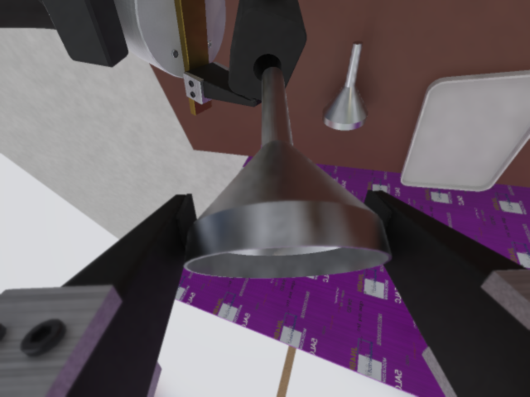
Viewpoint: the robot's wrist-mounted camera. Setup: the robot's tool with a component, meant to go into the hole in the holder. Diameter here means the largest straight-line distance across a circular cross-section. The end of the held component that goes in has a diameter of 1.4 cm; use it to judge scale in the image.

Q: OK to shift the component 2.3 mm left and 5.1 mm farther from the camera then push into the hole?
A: Not yet. Tilt the component's tail end 2.8° closer to the camera, pivoting on its tip. Then make that move, and push it straight in.
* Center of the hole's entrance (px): [267, 68]
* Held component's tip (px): [272, 77]
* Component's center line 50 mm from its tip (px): [277, 155]
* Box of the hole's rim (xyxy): [253, 53, 281, 82]
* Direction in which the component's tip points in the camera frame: [-0.03, -0.90, 0.43]
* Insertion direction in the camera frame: [-0.04, -0.88, 0.48]
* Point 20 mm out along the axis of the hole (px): [269, 91]
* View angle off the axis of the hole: 31.0°
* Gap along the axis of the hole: 16.2 mm
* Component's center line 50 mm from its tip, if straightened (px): [279, 151]
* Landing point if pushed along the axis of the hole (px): [271, 59]
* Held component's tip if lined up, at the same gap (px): [269, 86]
